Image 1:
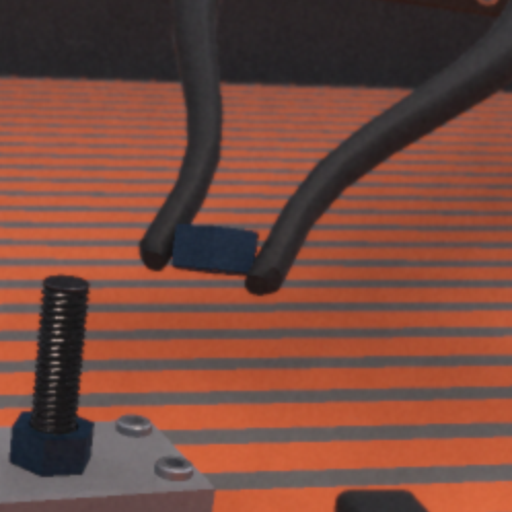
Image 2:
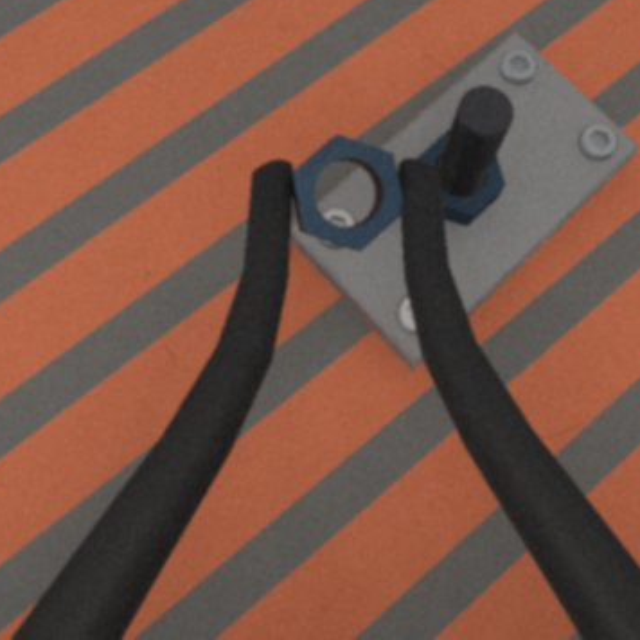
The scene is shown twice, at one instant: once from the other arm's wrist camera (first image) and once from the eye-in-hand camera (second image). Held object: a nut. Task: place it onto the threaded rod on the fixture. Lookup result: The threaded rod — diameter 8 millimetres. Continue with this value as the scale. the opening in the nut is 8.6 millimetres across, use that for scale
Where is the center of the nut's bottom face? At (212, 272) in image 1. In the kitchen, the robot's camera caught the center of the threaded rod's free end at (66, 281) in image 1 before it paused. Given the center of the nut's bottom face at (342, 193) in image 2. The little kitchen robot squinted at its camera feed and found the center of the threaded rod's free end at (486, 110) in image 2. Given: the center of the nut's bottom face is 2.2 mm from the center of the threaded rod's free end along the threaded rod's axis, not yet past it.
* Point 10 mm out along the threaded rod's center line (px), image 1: (72, 219)
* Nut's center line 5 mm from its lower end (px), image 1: (216, 240)
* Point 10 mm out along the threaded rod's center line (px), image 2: (499, 80)
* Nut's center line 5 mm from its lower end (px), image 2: (347, 192)
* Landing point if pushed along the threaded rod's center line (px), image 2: (341, 199)
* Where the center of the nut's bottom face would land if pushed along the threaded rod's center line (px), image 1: (210, 285)
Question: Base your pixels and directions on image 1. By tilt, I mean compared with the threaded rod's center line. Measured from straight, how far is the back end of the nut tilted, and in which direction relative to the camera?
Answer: 18°, away from the camera
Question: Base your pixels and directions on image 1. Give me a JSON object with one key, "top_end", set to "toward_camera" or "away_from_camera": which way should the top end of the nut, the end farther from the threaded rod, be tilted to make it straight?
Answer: {"top_end": "toward_camera"}
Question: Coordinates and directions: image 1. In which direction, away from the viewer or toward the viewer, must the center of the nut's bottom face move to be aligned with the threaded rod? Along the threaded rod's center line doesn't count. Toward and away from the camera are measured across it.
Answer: Toward
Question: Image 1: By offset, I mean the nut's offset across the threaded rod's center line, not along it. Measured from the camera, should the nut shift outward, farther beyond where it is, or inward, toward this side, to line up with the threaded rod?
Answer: Inward
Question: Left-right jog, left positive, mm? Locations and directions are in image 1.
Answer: 23.1 mm
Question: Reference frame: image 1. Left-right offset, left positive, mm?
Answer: -23.1 mm
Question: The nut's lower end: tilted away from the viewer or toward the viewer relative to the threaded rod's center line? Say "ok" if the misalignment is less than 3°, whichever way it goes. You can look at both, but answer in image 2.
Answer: Away
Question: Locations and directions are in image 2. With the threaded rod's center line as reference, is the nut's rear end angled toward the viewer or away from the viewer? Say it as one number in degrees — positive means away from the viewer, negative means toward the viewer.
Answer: -15
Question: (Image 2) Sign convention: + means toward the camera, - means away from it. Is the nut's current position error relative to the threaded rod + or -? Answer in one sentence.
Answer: The error is +.
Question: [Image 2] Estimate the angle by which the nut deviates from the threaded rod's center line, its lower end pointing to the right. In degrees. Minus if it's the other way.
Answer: -10
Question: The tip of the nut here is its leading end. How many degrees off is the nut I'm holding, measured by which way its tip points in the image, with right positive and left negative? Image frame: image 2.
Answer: -10°
